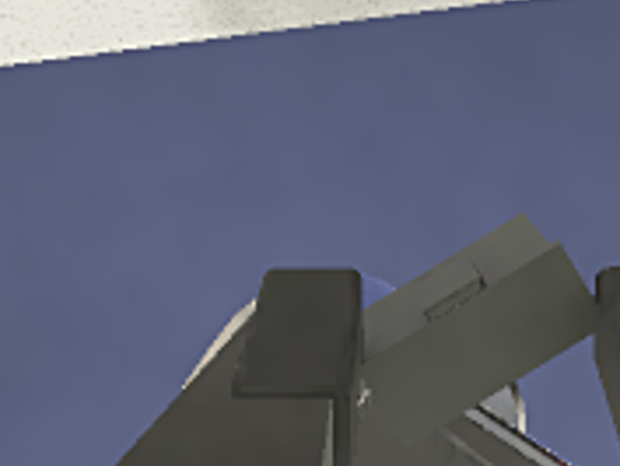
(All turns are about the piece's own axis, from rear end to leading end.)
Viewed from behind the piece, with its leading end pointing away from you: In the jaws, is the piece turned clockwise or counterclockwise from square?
counterclockwise
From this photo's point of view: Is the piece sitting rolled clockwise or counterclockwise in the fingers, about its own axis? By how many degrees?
counterclockwise, 31.0°
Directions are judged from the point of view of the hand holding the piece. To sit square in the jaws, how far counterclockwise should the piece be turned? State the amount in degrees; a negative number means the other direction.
-31.0
